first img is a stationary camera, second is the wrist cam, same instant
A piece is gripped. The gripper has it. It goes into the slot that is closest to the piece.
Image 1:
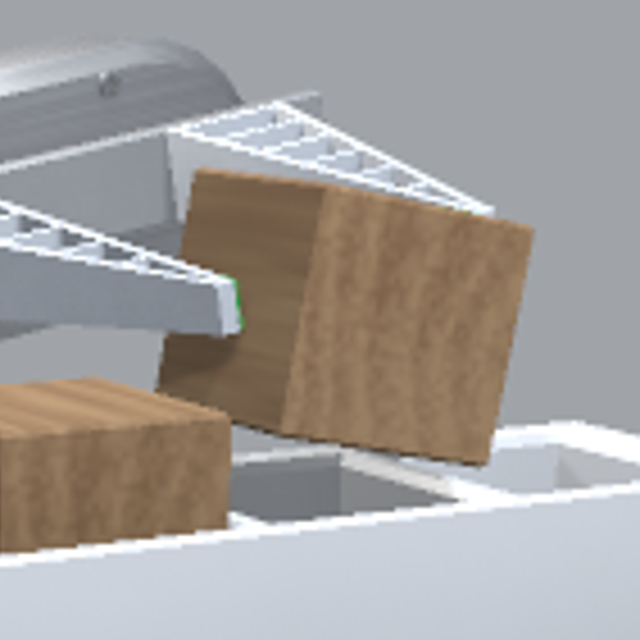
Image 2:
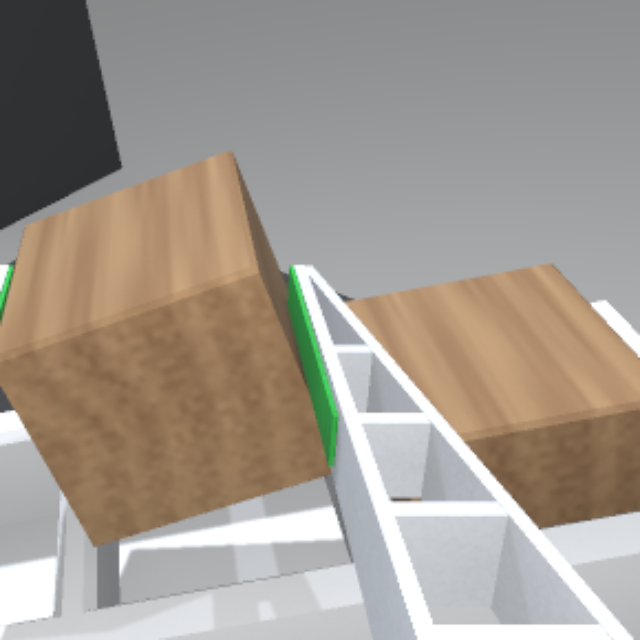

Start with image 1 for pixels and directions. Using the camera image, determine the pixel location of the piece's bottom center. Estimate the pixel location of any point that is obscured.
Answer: [317, 435]

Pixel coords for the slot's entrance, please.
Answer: [309, 486]

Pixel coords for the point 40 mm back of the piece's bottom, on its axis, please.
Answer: [359, 214]

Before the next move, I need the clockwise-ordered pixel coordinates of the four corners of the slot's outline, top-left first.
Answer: [135, 476], [341, 455], [489, 497], [274, 521]

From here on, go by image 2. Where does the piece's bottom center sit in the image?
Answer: [208, 424]

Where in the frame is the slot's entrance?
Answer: [214, 477]

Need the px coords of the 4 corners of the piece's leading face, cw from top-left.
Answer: [110, 387], [297, 324], [336, 472], [101, 545]

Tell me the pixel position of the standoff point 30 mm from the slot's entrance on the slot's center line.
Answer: [188, 349]

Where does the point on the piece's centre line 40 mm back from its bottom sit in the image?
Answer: [129, 257]

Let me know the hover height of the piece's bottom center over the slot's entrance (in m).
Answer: 0.0099 m

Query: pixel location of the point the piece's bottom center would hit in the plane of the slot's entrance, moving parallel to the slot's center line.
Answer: [216, 464]

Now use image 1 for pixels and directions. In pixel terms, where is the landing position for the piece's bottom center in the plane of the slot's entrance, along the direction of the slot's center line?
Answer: [316, 490]

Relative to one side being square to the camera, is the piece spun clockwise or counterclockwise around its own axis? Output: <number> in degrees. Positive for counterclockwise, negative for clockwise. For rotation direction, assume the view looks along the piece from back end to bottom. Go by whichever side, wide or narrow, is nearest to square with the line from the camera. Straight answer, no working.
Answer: 33

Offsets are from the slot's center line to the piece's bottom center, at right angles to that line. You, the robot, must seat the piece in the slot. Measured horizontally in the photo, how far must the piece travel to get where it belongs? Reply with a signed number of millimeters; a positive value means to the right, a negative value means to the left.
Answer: -1.2 mm

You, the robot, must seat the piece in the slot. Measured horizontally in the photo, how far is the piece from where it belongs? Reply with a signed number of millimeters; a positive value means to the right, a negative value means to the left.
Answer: +1.2 mm

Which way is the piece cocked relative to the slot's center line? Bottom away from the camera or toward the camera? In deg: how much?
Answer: toward, 7 deg

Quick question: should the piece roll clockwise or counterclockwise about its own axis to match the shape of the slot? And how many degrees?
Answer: counterclockwise, 3 deg

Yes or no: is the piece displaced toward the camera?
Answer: Yes

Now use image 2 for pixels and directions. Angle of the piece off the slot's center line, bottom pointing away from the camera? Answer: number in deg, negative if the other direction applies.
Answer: 0
